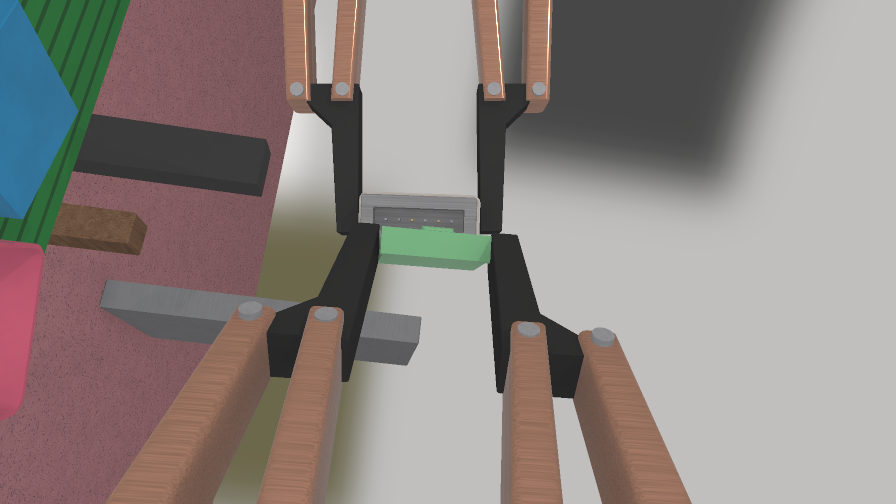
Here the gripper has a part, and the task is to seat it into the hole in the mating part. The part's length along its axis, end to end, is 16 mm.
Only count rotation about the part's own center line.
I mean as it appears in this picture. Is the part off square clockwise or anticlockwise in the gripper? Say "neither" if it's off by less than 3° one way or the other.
neither

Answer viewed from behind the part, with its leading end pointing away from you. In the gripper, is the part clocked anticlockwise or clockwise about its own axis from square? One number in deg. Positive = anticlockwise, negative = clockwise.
2
